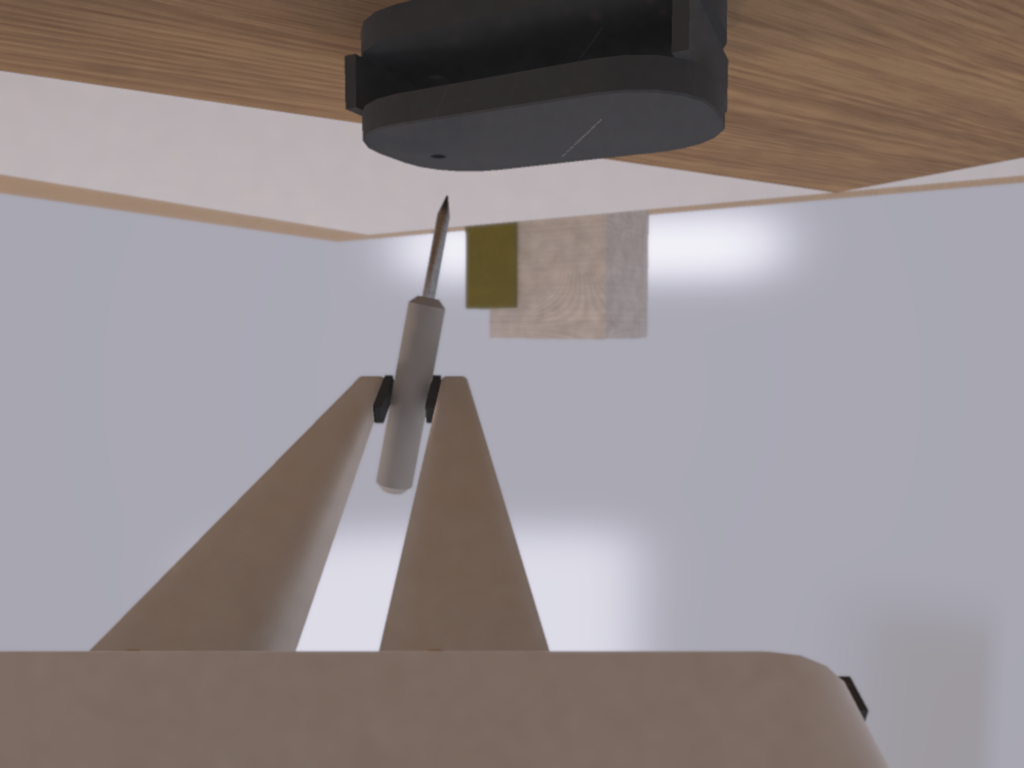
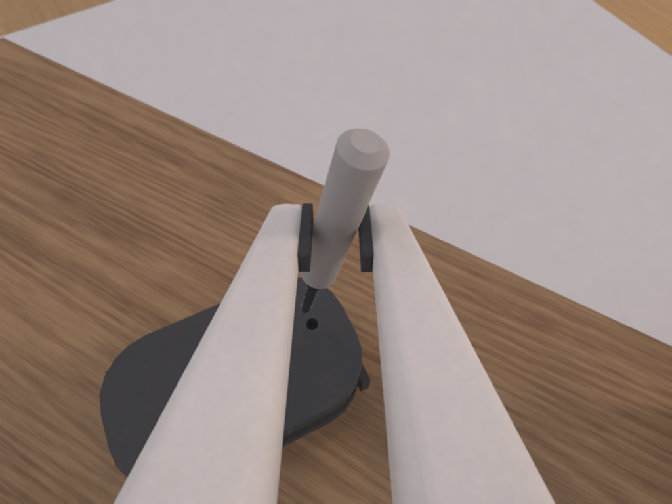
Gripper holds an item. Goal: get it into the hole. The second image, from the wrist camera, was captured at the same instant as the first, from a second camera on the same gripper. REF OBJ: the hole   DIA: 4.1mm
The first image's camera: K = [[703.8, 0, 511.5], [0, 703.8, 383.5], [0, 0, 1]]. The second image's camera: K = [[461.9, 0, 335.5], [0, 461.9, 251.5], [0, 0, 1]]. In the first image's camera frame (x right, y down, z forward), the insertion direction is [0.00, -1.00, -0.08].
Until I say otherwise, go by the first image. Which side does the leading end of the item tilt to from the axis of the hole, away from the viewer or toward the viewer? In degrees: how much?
2.3° toward

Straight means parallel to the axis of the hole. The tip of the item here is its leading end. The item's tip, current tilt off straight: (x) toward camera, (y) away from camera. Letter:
x

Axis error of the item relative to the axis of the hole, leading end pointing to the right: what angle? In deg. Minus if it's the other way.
11.0

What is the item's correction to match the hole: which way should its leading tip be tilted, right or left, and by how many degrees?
Left, 11.0 degrees
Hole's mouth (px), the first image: (438, 156)
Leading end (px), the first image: (447, 195)
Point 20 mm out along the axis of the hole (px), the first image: (439, 238)
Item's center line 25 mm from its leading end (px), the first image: (428, 295)
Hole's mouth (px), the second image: (312, 324)
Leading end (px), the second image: (304, 313)
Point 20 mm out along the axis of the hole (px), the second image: (309, 299)
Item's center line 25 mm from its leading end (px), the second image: (317, 276)
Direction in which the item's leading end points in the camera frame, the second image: [-0.20, 0.49, 0.85]
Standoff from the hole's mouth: 9.4 mm
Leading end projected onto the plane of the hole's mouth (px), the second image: (305, 323)
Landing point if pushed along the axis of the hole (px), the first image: (446, 156)

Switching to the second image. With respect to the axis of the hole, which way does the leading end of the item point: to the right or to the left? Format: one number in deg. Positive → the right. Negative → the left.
-11.2

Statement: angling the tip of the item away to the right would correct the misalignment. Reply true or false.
true

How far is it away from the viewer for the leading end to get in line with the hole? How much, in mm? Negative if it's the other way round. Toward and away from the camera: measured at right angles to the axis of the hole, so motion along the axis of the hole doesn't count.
-0.4
